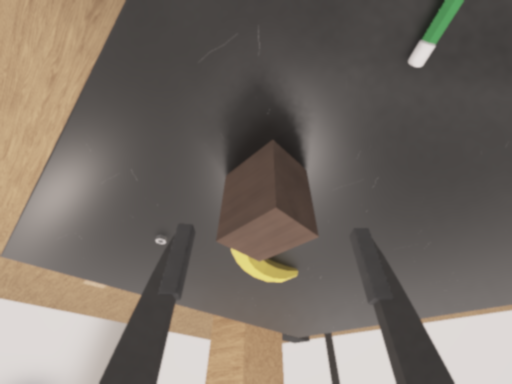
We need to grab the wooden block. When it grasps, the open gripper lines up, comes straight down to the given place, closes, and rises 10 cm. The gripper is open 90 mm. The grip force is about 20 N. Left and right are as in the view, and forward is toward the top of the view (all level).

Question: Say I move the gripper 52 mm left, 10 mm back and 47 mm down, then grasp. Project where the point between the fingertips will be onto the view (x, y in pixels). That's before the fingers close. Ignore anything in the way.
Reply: (200, 182)

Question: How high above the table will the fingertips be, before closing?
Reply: 50 mm

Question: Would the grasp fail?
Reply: Yes

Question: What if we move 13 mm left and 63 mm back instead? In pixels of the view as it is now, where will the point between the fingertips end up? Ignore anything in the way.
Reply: (251, 274)

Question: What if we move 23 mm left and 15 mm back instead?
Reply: (234, 242)

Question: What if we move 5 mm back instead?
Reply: (272, 234)

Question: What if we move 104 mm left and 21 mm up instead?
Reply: (75, 260)
